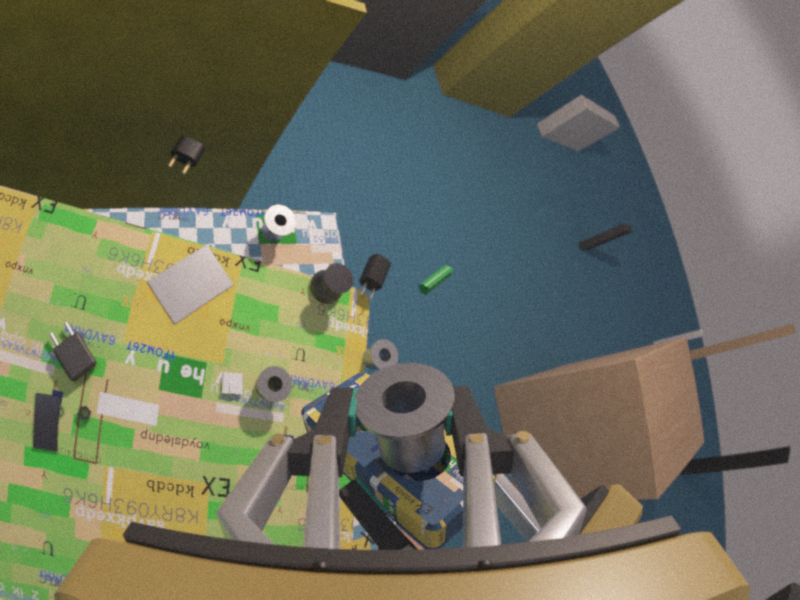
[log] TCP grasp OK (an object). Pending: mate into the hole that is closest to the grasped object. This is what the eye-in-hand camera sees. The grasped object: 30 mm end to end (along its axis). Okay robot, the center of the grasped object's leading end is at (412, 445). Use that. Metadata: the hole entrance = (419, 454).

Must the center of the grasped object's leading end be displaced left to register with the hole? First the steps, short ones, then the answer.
Leading end at (412, 445), hole at (419, 454)
Gap along the axis ≈ 12.1 mm
Pushed straight in, it lands at (412, 461)
Its miss has a component of 6.9 px left
Scale that way ≈ 2.28 px/mm
Offset = 6.9 / 2.28 = 3.0 mm
Final answer: No
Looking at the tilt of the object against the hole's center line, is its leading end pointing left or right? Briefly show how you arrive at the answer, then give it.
Leading end at (412, 445)
20 mm back along its center line: (406, 414)
If it were straight, that would be at (410, 414)
The difference has a component of 4.2 px left
At about 2.61 px/mm, that's 4.2 / 2.61 = 1.6 mm
Its tail end leans asin(1.6 / 20) = 5° that way, so its leading end points right
Final answer: Right
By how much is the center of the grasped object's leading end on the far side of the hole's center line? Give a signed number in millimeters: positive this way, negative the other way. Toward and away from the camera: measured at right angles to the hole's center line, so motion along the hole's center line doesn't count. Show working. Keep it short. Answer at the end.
Leading end at (412, 445), hole at (419, 454)
Gap along the axis ≈ 12.1 mm
Pushed straight in, it lands at (412, 461)
Its miss has a component of 6.5 px toward the camera
Scale that way ≈ 1.82 px/mm
Offset = 6.5 / 1.82 = 3.6 mm
Final answer: -3.6
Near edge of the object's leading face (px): (412, 472)
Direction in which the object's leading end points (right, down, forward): [0.12, 0.83, 0.55]
